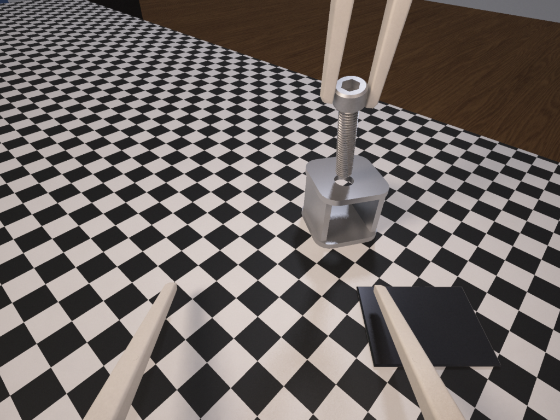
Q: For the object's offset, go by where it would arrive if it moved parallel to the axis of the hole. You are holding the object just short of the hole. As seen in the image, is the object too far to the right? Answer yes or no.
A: No
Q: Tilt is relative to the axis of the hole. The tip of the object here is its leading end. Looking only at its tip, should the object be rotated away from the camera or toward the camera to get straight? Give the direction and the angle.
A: Toward the camera, 16°
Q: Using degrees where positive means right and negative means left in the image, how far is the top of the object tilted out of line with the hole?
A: -4°
